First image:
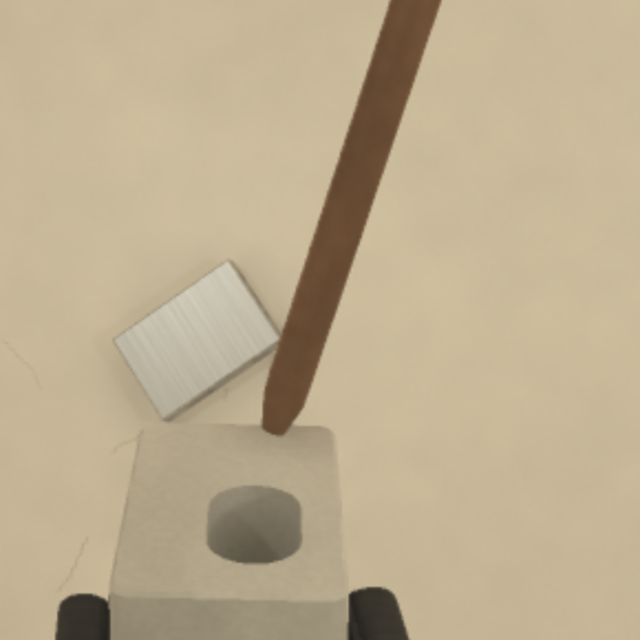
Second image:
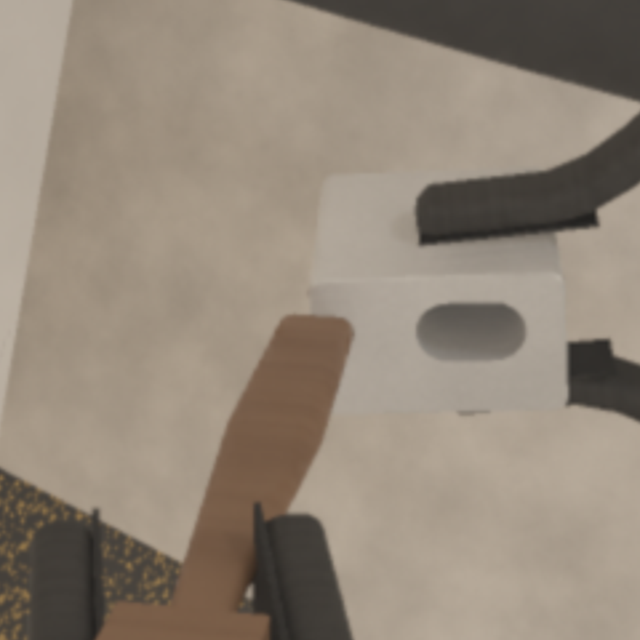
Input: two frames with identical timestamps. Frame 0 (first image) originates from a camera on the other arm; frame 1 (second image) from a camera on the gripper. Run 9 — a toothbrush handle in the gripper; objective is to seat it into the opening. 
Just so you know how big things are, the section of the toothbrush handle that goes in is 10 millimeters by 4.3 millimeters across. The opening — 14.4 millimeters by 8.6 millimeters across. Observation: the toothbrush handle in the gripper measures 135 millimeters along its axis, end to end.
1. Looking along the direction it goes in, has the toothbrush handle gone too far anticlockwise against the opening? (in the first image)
No
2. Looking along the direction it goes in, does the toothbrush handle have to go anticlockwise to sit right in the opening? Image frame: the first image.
Yes
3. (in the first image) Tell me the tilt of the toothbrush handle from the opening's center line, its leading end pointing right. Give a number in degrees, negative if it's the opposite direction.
-16
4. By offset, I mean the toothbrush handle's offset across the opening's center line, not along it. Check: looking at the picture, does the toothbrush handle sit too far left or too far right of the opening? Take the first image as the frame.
Too far right
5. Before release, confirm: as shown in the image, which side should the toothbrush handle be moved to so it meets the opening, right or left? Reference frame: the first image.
Left
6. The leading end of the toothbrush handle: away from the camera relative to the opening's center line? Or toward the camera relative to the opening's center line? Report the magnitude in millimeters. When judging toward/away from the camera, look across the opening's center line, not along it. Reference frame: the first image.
away, 19.9 mm
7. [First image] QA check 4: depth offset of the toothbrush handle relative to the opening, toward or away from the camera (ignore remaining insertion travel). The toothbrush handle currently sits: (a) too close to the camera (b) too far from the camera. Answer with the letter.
b
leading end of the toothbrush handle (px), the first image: x=275, y=422
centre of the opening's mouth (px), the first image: x=254, y=522
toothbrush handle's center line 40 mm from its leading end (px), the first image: x=396, y=56
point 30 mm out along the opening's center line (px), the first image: x=257, y=210
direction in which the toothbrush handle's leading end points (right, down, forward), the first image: [-0.27, 0.90, 0.34]
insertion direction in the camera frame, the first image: [0.00, 0.94, 0.35]
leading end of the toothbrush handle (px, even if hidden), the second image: x=318, y=325
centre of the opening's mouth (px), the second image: x=470, y=332
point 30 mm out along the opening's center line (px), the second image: x=478, y=453
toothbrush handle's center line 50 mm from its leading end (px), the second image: x=279, y=421
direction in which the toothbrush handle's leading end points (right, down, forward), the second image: [0.19, -0.09, 0.98]
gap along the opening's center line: 0.6 mm
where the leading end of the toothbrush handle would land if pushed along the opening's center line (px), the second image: x=318, y=323
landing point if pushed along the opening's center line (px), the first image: x=275, y=427
